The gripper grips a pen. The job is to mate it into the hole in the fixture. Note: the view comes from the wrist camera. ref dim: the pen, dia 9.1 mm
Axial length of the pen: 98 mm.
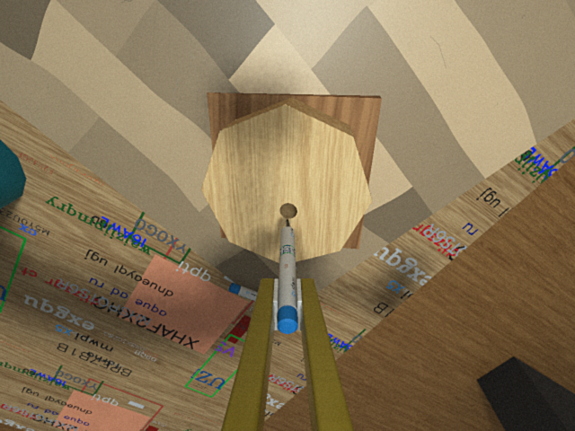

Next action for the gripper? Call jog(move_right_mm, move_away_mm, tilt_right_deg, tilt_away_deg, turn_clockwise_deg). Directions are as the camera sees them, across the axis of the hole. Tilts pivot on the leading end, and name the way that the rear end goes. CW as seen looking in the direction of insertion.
jog(-0.9, -3.4, -7, 2, 0)
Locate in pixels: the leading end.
(287, 219)
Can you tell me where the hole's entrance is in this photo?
(288, 211)
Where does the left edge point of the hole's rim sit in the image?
(279, 208)
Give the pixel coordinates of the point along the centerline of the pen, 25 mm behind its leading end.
(287, 238)
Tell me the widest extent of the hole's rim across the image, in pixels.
18
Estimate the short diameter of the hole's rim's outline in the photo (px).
15
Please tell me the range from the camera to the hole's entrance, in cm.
22.4 cm
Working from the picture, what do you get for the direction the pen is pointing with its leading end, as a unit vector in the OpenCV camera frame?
[0.00, -0.46, 0.89]
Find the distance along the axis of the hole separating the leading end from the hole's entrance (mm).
6.7
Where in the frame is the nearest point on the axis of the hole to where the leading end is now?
(287, 215)
